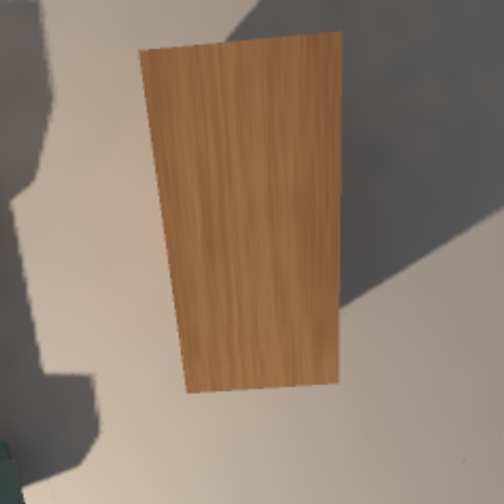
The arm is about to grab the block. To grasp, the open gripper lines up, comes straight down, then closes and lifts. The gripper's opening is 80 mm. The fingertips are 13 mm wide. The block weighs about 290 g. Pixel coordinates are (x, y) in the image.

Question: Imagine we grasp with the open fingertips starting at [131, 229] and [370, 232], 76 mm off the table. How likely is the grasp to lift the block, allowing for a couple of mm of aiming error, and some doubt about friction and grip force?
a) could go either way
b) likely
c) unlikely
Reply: b
